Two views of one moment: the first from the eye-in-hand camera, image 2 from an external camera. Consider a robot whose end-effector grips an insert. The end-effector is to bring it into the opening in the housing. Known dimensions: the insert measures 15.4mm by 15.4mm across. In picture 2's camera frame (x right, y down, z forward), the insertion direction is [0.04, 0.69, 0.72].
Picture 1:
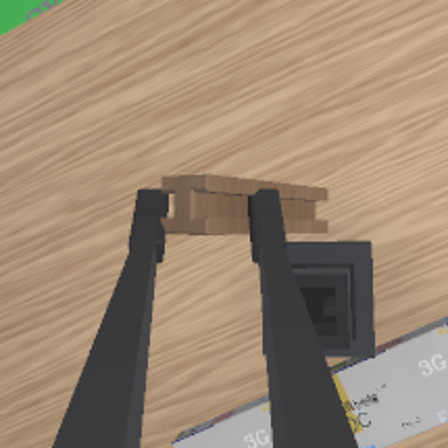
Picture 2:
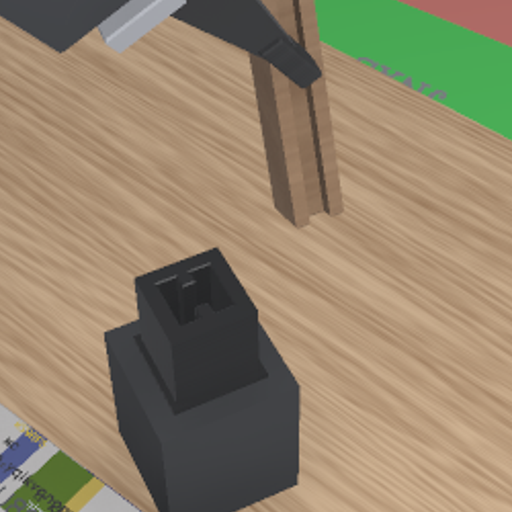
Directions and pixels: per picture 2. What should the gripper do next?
Swing the insert's rear end 8 deg to the right and 19 deg toward the viewer, pivoting on its tip. Shift the insert 0.0344 m to the left and 0.0146 m toward the viewer. Then push it straight in.
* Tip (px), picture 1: [308, 211]
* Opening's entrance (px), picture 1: [311, 310]
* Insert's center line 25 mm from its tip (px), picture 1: [275, 209]
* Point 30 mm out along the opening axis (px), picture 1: [304, 322]
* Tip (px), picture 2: [309, 212]
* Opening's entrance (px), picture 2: [195, 293]
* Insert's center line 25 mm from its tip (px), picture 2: [297, 135]
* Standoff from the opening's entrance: 0.0190 m
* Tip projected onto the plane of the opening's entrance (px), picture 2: [308, 254]
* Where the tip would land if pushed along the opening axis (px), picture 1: [312, 211]
